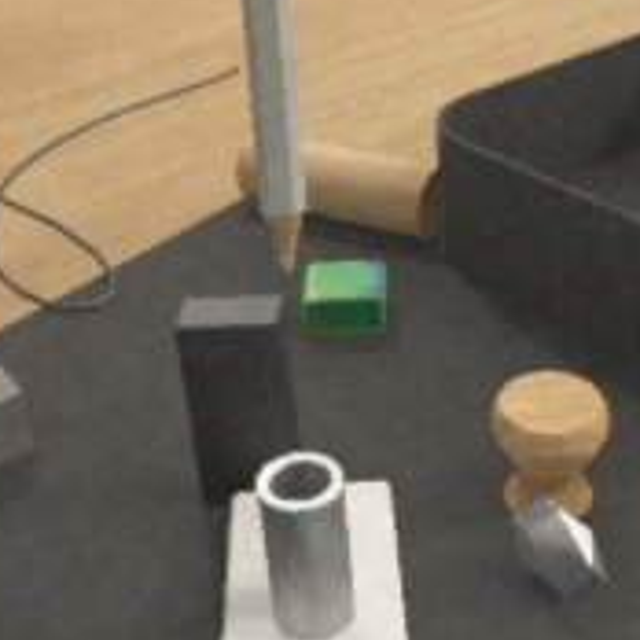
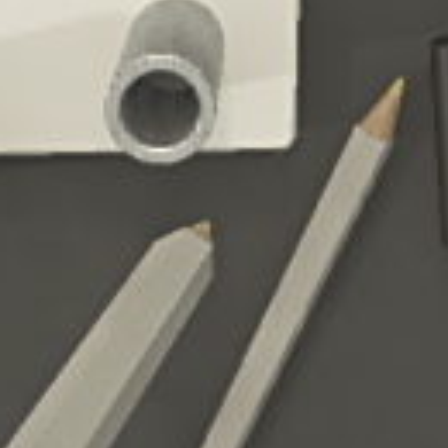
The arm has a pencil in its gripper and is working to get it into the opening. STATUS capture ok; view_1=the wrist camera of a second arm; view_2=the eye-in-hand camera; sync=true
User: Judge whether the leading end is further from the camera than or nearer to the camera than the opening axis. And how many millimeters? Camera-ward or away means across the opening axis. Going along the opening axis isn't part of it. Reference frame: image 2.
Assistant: 5.8 mm nearer
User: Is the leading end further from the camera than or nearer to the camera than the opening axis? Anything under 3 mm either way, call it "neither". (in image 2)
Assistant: nearer
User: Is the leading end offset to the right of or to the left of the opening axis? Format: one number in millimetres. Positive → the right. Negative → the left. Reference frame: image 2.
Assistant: 11.1
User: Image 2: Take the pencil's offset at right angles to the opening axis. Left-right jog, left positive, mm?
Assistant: 11.1 mm
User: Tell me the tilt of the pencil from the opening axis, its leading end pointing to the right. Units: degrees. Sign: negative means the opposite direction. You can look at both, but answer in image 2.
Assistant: 11
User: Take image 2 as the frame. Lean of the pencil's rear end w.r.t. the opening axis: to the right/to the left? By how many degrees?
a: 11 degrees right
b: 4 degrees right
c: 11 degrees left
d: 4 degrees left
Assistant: c
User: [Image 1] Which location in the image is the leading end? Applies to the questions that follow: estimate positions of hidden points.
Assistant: (288, 271)
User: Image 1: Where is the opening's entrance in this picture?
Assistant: (299, 480)
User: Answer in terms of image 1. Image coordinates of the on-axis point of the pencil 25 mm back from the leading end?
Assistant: (278, 153)
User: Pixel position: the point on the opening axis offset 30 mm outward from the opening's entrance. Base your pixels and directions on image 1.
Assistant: (287, 379)
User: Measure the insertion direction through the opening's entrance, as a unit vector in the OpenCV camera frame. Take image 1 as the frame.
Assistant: [0.04, 0.86, 0.51]
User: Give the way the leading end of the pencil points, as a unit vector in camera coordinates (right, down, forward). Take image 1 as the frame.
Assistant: [0.04, 0.94, 0.34]
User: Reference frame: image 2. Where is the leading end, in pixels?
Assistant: (206, 224)
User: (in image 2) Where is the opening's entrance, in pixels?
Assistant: (159, 111)
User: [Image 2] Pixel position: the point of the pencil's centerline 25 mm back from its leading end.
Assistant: (161, 293)
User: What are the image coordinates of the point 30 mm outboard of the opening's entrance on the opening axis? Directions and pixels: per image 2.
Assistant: (146, 165)
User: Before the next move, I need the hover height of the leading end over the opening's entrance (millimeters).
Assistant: 65.3
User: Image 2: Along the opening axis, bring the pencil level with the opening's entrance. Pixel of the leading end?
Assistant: (223, 91)
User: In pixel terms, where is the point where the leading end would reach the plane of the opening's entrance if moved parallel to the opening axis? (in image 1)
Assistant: (314, 511)
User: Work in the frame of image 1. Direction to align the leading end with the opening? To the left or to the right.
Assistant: left
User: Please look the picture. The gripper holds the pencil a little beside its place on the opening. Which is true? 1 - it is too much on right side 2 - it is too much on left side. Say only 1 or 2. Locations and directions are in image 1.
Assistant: 1
